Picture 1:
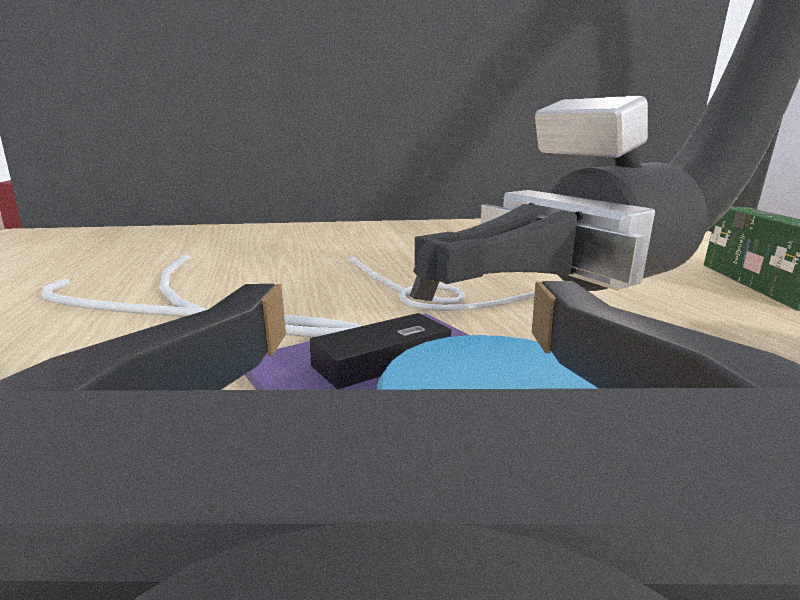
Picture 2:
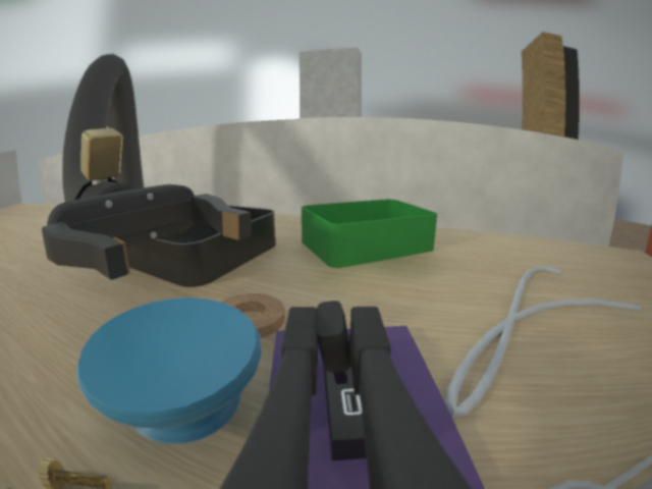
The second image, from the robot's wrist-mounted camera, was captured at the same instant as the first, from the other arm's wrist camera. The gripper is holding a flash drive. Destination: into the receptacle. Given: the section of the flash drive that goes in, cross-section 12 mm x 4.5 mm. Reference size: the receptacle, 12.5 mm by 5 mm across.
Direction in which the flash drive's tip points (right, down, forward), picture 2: [0.15, 0.82, 0.55]
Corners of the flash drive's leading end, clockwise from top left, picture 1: (409, 295), (427, 297), (432, 301), (413, 299)
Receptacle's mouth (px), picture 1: (411, 330)
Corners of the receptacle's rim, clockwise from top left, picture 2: (343, 391), (355, 390), (359, 412), (347, 413)
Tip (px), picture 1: (420, 298)
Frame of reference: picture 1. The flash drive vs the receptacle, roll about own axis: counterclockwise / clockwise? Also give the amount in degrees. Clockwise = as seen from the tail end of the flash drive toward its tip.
Clockwise, 3.2°
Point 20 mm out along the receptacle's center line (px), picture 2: (354, 366)
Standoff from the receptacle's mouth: 19.2 mm
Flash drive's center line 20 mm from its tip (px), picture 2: (334, 338)
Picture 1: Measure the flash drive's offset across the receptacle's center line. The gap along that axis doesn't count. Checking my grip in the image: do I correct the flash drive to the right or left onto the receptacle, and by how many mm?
Left, 4.2 mm
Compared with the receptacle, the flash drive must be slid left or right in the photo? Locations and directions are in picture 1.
Left
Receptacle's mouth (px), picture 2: (351, 401)
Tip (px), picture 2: (341, 370)
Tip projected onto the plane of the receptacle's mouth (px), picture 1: (419, 333)
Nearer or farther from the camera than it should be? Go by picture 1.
nearer
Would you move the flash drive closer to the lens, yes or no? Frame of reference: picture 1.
No
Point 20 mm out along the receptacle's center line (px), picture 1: (412, 294)
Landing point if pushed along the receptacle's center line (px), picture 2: (339, 404)
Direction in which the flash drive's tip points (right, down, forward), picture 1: [-0.32, 0.89, 0.31]
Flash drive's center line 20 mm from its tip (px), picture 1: (434, 262)
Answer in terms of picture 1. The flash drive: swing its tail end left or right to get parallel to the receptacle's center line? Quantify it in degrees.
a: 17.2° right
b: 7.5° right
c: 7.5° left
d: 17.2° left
d
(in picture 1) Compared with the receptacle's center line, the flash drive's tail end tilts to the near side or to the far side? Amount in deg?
Far side, 1.0°
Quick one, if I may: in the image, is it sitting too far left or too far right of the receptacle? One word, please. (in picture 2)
left
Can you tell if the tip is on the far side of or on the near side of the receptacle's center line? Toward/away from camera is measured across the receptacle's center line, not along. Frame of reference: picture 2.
Near side
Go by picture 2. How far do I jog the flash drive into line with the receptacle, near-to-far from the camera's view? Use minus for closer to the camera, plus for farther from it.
+2.2 mm
